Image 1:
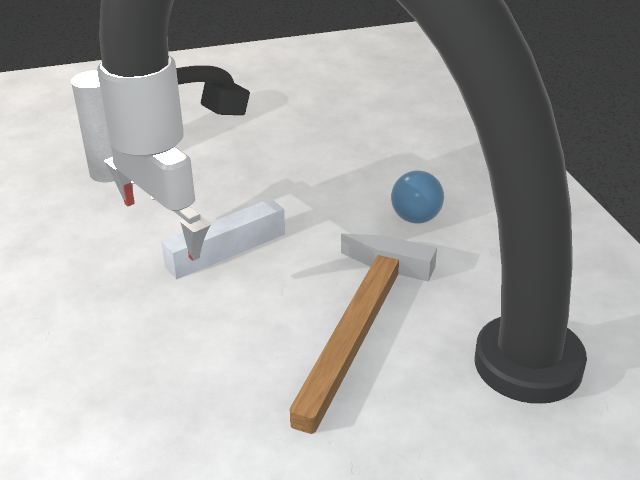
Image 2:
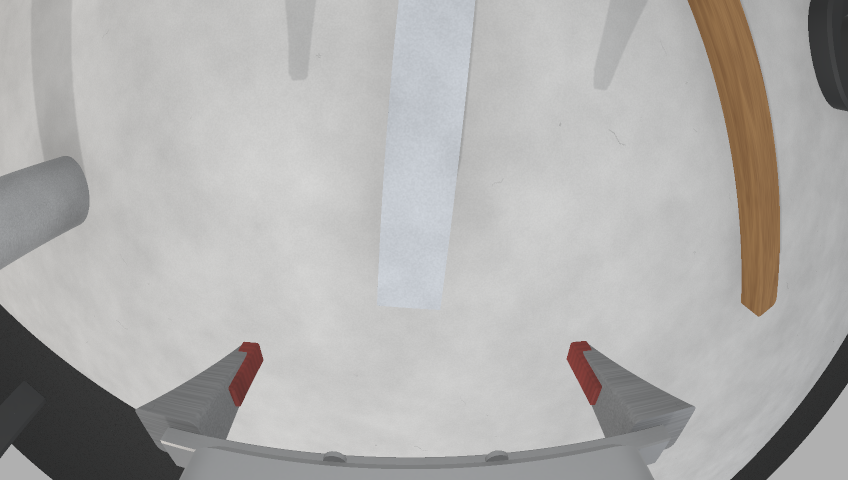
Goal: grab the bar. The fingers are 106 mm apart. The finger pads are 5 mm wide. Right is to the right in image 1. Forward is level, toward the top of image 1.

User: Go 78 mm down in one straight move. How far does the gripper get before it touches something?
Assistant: About 56 mm
